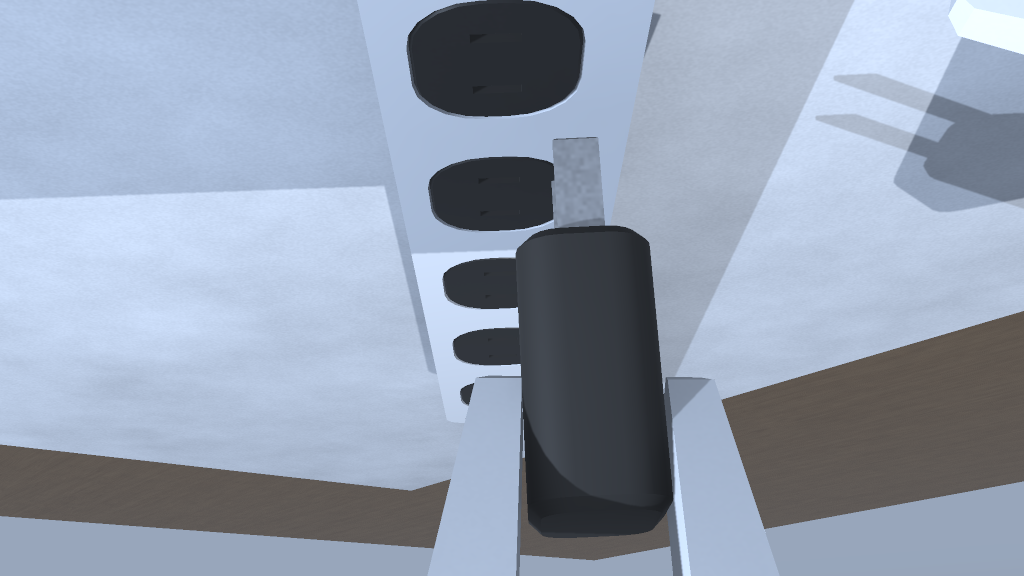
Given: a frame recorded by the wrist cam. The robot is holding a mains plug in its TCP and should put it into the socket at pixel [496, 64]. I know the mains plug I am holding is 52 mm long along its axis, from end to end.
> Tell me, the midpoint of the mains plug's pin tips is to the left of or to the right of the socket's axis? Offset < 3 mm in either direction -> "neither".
Right
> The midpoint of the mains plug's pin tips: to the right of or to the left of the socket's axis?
Right
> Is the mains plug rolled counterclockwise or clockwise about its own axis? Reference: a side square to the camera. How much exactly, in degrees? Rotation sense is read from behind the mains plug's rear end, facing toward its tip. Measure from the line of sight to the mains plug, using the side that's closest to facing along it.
Clockwise, 3°
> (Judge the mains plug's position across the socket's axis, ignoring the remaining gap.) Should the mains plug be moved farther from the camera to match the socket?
No
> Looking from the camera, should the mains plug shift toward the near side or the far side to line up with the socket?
Near side
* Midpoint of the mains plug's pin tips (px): [573, 160]
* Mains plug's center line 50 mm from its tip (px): [598, 509]
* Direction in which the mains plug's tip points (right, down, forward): [-0.04, -0.93, 0.36]
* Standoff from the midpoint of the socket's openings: 7.9 mm
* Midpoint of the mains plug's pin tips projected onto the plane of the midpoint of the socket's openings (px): [570, 112]
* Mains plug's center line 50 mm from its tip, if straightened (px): [598, 509]
